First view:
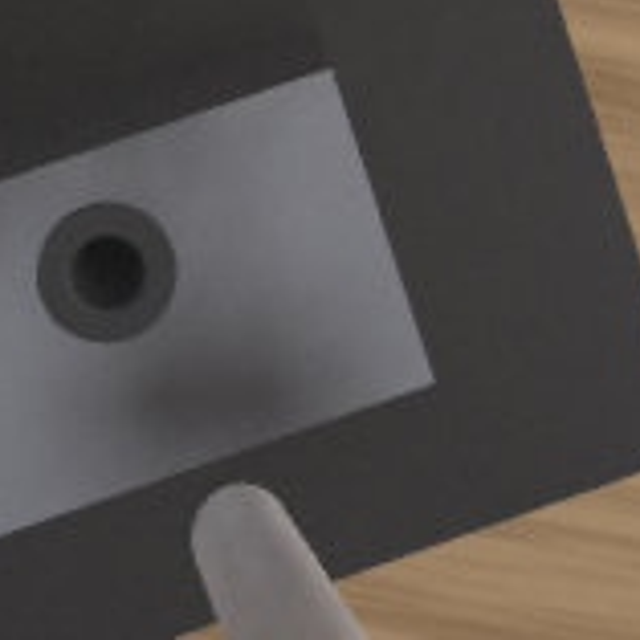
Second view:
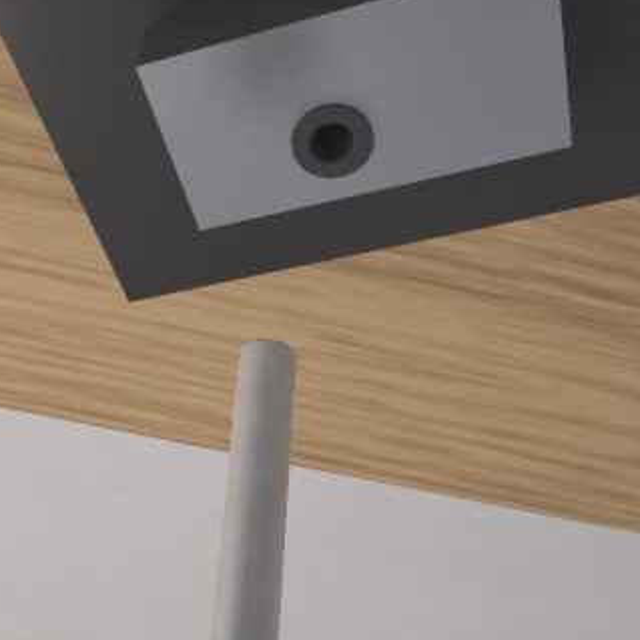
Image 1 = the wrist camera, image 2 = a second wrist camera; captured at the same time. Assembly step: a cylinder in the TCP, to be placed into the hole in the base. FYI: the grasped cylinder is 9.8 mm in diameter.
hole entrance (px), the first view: (106, 275)
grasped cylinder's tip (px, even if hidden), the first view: (240, 535)
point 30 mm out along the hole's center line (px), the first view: (99, 373)
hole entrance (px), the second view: (332, 143)
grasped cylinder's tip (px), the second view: (268, 350)
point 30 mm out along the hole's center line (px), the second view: (342, 217)
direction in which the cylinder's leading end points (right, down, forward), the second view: [0.12, -0.82, 0.56]
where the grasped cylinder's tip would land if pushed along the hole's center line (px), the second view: (266, 146)
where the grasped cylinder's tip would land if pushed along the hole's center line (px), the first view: (217, 263)

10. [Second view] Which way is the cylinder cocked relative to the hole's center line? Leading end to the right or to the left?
right

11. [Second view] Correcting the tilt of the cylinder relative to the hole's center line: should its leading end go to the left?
yes

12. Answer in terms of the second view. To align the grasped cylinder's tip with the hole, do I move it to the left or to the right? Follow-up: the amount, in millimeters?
15 mm right

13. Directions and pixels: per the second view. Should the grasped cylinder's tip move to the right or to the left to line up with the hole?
right

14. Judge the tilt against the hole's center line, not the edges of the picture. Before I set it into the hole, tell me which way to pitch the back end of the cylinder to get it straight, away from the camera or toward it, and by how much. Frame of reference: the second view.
Toward the camera by 18°

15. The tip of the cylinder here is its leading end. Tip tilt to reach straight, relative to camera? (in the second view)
18° away from the camera.
